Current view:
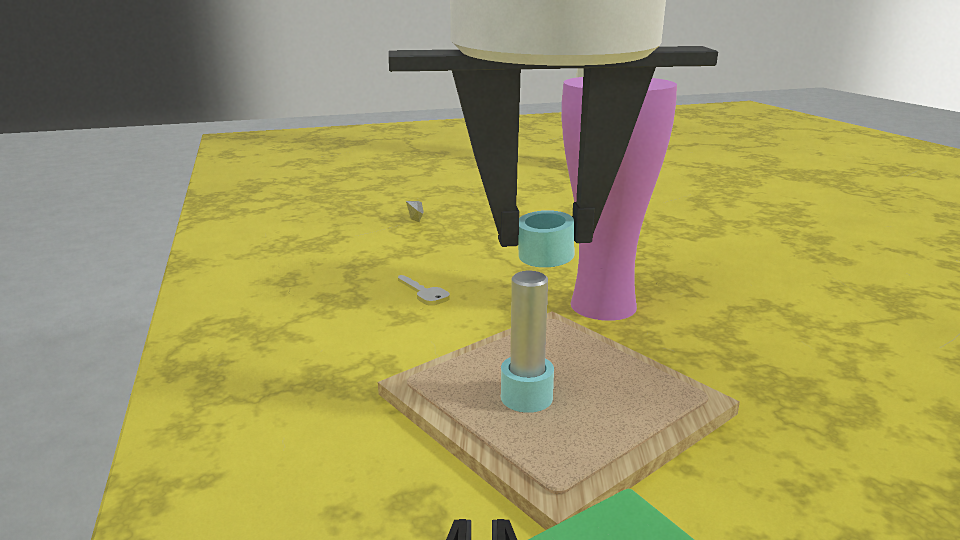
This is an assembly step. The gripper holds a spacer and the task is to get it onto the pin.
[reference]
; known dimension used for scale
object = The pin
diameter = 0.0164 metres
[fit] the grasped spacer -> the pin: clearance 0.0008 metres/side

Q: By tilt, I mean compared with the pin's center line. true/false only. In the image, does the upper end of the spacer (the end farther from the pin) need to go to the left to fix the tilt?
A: false

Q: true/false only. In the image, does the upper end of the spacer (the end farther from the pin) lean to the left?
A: true

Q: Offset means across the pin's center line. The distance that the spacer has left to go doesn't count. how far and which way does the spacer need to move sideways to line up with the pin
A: 7.1 mm left

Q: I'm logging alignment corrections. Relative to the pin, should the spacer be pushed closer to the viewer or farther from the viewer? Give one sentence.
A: It should be pushed closer to the viewer.

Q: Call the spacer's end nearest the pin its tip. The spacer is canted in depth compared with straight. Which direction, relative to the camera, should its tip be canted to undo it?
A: Toward the camera

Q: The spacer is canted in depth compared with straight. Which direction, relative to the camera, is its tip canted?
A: Away from the camera
